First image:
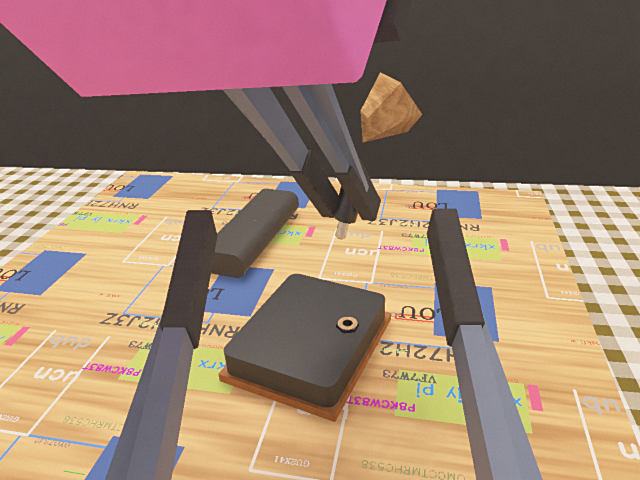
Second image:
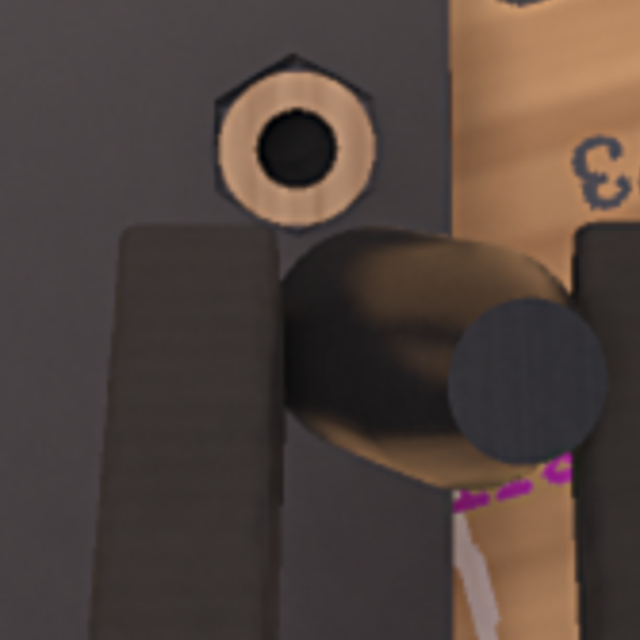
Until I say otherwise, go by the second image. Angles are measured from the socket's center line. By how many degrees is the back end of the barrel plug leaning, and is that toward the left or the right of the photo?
12°, toward the right.
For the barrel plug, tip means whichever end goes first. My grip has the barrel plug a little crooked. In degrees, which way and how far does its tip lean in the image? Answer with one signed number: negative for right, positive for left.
12°
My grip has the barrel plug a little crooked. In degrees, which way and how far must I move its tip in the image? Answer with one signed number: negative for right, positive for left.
-12°
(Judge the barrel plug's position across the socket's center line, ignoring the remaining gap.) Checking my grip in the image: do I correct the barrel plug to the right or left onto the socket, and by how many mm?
Right, 3.5 mm
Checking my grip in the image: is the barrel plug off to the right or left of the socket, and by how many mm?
Left, 3.5 mm
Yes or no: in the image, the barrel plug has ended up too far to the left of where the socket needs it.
Yes
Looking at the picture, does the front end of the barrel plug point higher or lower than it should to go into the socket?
lower
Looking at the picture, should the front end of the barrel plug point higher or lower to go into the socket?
higher
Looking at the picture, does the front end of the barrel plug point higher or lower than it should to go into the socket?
lower
